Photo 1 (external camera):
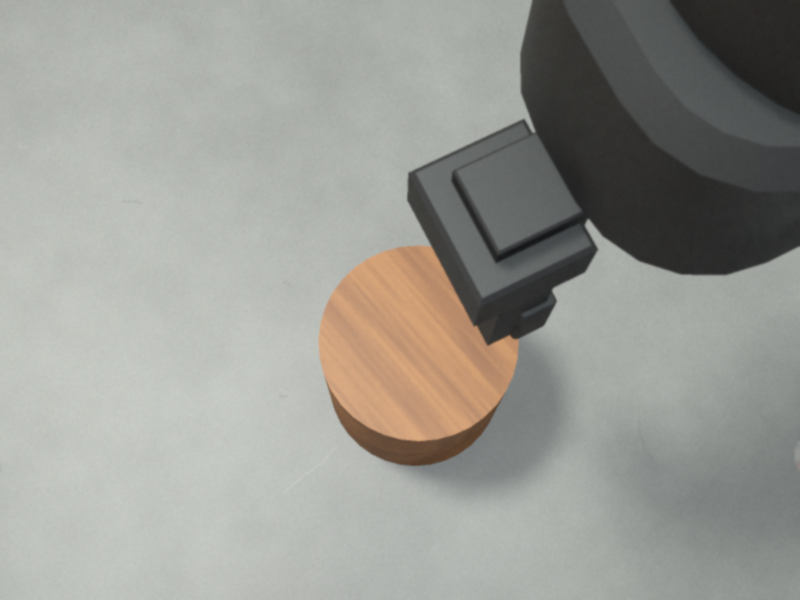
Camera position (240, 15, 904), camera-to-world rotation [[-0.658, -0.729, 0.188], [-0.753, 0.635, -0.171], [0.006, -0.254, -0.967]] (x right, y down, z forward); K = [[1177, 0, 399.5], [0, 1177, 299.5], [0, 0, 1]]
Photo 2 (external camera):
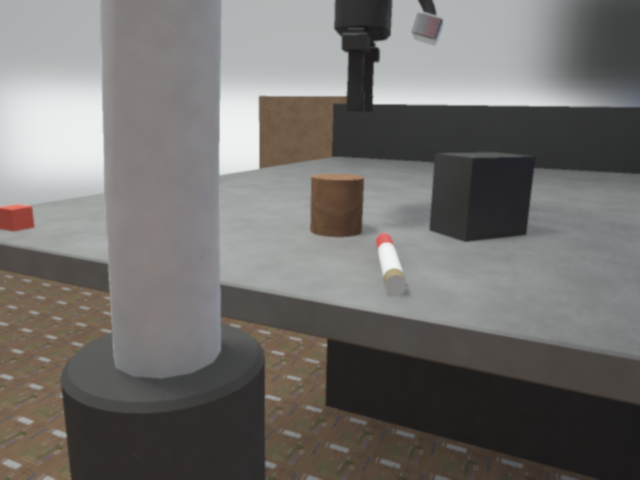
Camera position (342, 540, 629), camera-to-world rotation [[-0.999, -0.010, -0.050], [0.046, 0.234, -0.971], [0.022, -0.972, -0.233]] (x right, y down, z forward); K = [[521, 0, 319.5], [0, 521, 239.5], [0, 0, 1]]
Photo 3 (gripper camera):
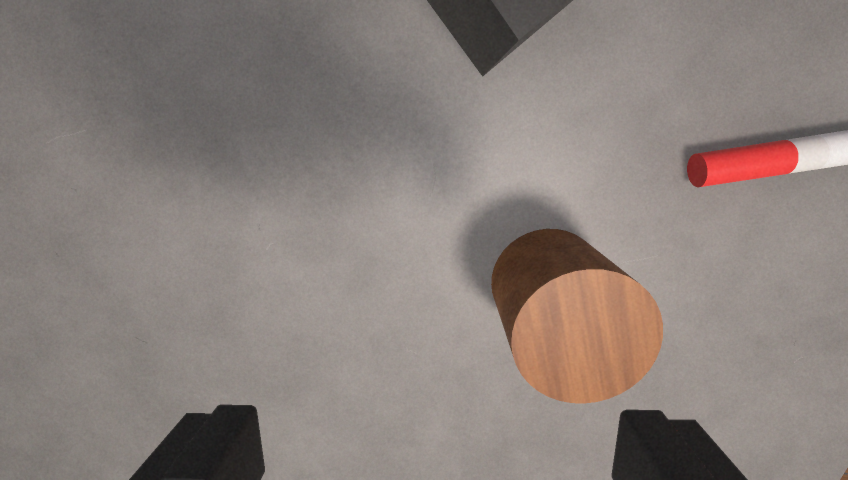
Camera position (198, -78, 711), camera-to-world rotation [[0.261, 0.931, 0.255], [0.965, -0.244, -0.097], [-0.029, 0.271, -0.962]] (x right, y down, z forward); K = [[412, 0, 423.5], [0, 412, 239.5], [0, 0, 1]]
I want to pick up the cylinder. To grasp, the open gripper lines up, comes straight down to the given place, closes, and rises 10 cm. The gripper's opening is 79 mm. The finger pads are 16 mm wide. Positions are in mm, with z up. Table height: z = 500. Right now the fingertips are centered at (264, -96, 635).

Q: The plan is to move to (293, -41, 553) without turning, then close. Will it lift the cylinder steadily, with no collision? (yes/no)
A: yes

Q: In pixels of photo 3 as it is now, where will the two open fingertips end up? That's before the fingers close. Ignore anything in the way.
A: (485, 327) and (676, 328)
